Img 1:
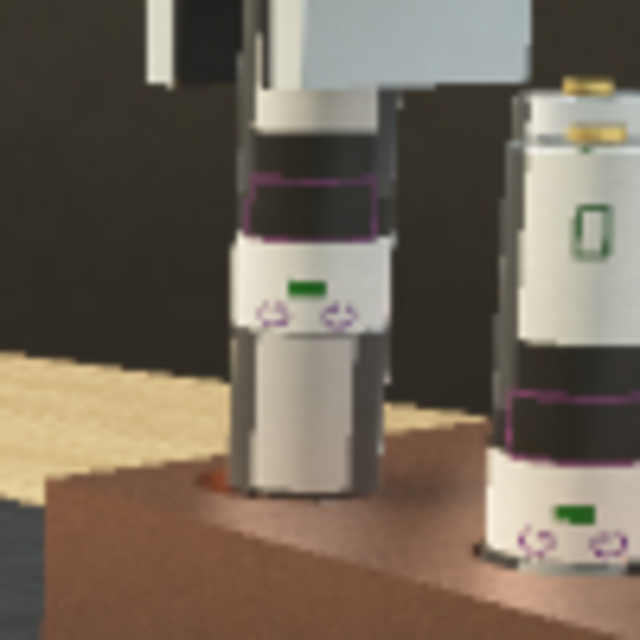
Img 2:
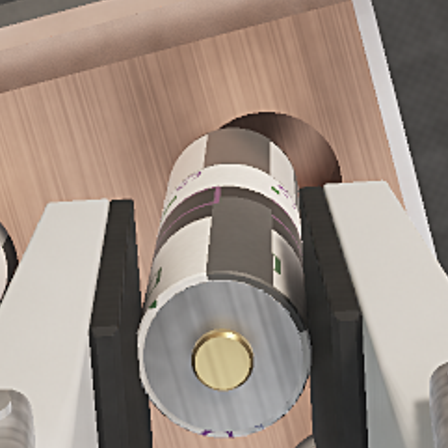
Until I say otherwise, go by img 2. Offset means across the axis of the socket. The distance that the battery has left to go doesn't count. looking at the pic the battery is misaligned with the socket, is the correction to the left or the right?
to the right
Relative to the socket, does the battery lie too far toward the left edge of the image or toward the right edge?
It lies too far toward the left edge.
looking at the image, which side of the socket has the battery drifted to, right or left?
left
